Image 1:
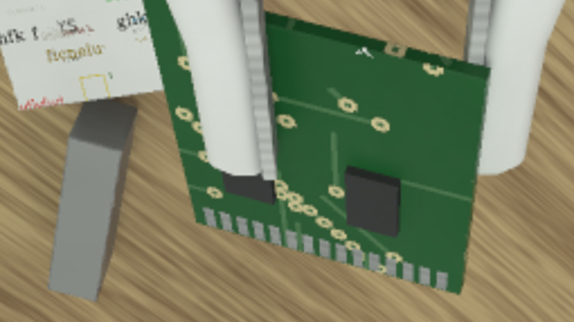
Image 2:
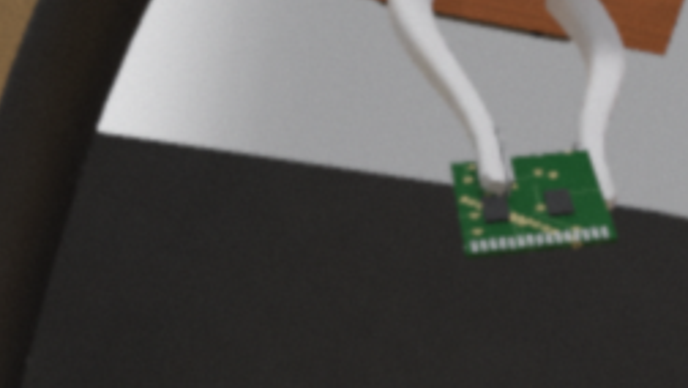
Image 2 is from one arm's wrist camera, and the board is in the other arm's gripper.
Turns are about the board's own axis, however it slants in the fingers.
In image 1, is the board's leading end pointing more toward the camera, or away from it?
away

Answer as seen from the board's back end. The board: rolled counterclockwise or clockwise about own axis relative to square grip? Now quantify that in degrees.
clockwise, 18°

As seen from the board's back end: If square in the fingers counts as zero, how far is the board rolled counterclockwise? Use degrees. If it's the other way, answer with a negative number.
-18
